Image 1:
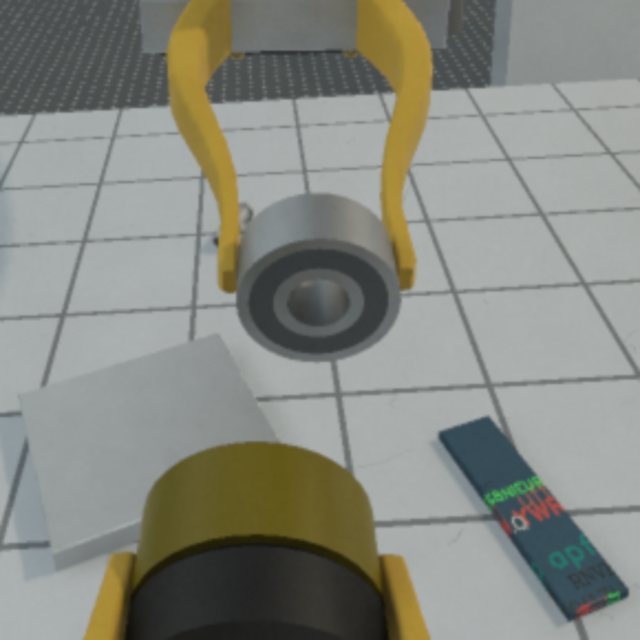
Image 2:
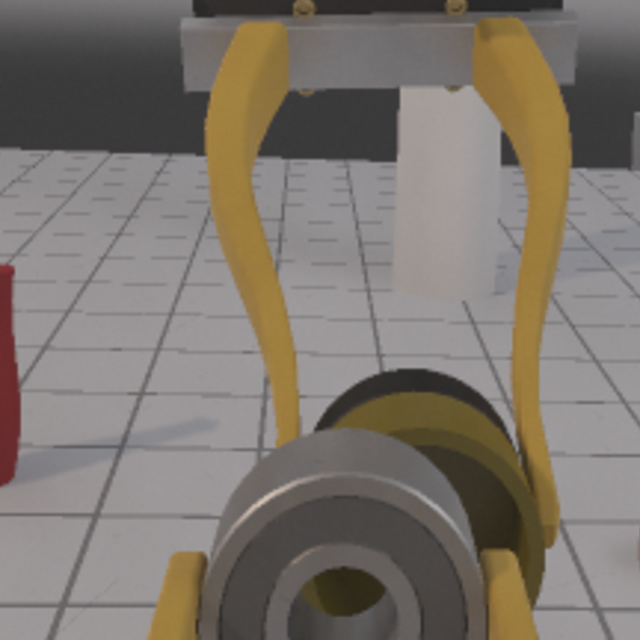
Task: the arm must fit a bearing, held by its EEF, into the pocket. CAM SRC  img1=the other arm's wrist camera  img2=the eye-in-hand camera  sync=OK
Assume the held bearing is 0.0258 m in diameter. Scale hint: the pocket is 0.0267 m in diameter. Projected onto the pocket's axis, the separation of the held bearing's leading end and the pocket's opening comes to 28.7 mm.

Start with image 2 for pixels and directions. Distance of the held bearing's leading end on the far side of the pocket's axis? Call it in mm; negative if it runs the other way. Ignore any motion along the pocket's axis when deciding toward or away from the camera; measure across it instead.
-13.7
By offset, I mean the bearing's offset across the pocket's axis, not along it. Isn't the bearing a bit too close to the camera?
Yes
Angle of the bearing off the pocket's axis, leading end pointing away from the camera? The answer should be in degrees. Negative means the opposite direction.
3
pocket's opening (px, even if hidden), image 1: (257, 522)
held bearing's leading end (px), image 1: (318, 303)
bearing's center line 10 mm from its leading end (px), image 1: (315, 261)
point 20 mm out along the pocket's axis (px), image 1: (258, 407)
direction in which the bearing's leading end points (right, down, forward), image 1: [0.00, 0.50, -0.86]
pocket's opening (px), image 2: (420, 555)
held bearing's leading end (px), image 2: (343, 564)
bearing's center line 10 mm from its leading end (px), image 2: (343, 614)
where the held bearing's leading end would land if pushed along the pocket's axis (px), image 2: (344, 448)
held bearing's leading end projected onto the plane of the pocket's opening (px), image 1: (331, 454)
